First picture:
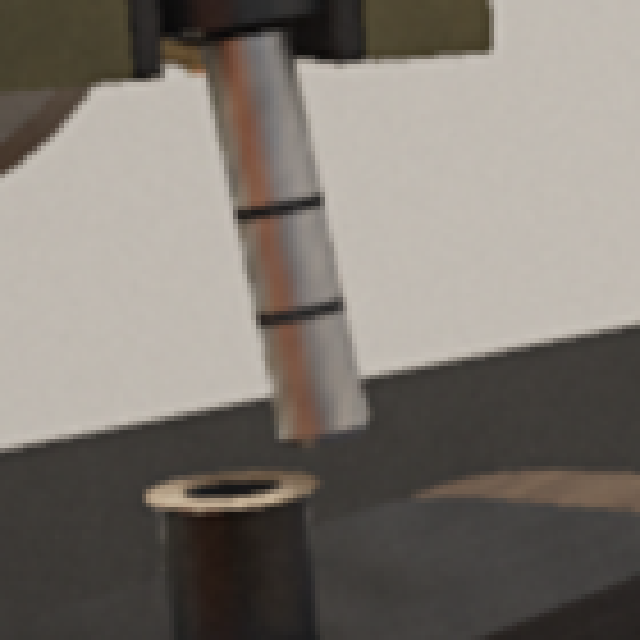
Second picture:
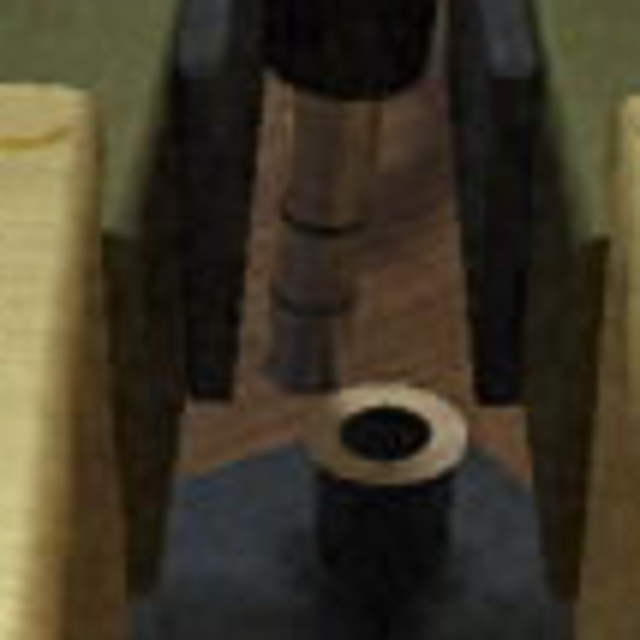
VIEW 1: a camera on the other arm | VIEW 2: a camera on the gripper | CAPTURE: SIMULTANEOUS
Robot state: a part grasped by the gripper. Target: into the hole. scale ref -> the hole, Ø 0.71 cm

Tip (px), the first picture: (326, 441)
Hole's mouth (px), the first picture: (232, 490)
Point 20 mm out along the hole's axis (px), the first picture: (211, 211)
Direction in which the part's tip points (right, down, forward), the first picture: [0.18, 0.98, 0.11]
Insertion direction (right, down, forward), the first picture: [0.04, 0.99, 0.15]
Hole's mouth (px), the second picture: (385, 433)
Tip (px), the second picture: (302, 377)
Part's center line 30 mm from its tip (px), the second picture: (343, 52)
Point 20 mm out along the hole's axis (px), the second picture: (389, 213)
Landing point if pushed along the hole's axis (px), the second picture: (303, 408)
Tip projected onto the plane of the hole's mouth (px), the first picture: (330, 484)
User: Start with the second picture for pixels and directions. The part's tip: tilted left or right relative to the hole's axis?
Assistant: Left
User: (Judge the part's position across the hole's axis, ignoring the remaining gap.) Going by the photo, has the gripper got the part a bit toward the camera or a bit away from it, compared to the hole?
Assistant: A bit away from the camera, 3.0 mm.
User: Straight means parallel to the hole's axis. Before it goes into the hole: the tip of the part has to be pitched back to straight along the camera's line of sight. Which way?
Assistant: Toward the lens
